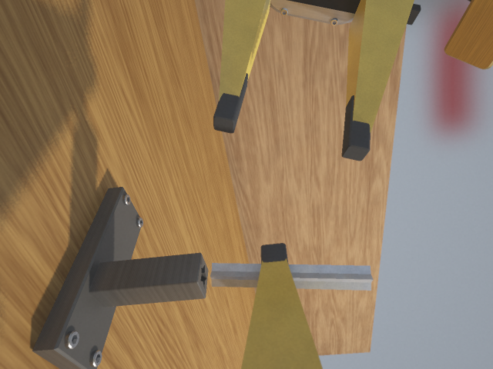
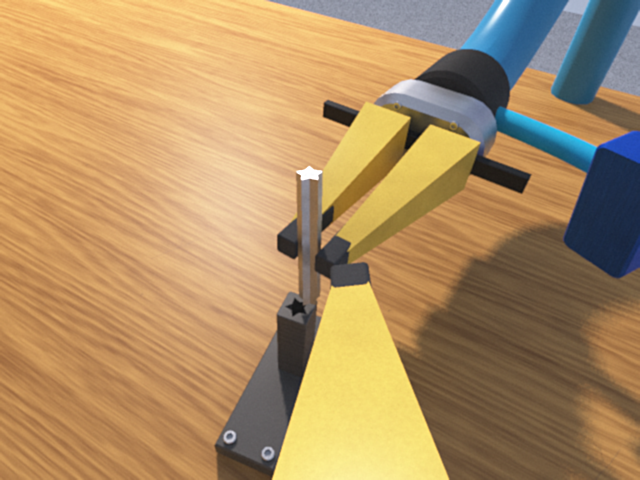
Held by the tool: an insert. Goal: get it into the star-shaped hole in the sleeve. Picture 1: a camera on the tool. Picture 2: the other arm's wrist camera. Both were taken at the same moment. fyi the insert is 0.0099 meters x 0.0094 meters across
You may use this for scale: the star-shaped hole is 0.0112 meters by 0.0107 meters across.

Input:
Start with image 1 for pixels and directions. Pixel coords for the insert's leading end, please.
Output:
[212, 274]

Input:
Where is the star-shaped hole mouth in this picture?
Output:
[203, 275]

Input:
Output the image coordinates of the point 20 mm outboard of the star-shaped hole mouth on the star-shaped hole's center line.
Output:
[247, 271]

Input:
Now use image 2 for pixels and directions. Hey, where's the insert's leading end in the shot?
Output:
[309, 298]

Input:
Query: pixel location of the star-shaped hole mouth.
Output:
[297, 307]

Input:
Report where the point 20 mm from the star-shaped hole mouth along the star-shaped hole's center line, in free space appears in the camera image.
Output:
[298, 279]

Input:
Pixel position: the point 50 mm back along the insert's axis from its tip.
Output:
[309, 209]

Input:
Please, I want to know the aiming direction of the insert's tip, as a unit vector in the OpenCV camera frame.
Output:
[-0.01, 0.78, 0.63]

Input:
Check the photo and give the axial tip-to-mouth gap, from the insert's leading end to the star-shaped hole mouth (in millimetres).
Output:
6 mm

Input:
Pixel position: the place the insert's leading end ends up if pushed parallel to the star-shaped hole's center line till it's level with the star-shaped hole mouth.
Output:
[309, 306]

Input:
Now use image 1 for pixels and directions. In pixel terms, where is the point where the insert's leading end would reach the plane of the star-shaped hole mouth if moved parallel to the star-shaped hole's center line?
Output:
[200, 275]

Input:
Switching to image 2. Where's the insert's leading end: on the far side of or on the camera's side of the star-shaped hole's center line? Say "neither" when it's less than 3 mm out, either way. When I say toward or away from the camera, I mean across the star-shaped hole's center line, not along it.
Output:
neither

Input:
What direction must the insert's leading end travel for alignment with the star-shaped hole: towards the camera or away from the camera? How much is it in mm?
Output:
Towards, 1 mm

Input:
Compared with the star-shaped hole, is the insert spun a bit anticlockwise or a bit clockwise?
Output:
clockwise

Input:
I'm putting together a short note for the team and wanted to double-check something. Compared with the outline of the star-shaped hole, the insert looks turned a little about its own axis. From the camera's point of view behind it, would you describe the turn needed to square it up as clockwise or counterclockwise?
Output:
Counterclockwise

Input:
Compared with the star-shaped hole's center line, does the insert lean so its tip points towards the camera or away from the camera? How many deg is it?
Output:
Towards, 5.8°

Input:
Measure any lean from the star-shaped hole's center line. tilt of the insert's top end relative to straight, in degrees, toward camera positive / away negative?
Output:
-5.8°
